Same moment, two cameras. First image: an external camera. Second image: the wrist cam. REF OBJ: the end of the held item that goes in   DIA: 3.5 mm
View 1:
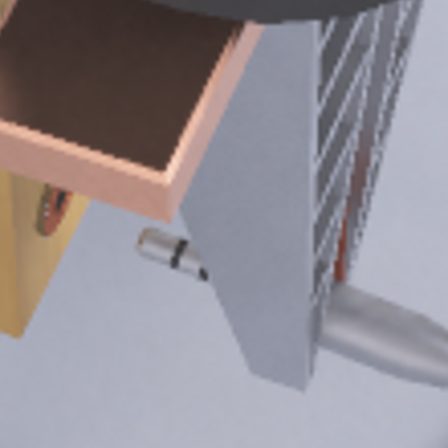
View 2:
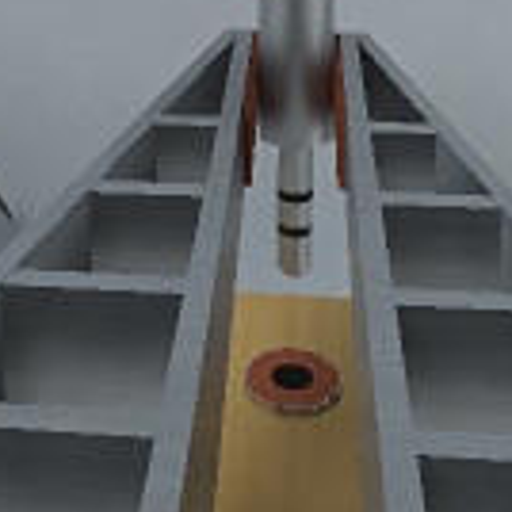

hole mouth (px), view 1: (61, 196)
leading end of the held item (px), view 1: (140, 238)
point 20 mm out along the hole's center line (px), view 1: (228, 256)
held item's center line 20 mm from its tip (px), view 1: (307, 305)
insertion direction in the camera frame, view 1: [-0.93, -0.32, 0.16]
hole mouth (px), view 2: (292, 377)
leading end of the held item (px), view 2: (294, 271)
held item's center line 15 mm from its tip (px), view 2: (295, 125)
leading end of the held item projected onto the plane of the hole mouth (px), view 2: (294, 360)
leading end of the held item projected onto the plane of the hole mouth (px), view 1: (61, 210)
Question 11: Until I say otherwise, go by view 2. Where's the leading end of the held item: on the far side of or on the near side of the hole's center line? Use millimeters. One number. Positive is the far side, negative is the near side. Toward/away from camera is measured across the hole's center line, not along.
2.8
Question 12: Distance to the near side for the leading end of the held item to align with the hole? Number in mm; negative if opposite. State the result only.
2.8
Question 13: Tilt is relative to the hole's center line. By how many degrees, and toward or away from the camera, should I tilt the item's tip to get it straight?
4 degrees, away from the camera.
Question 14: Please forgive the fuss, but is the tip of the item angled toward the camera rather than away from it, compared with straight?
Yes
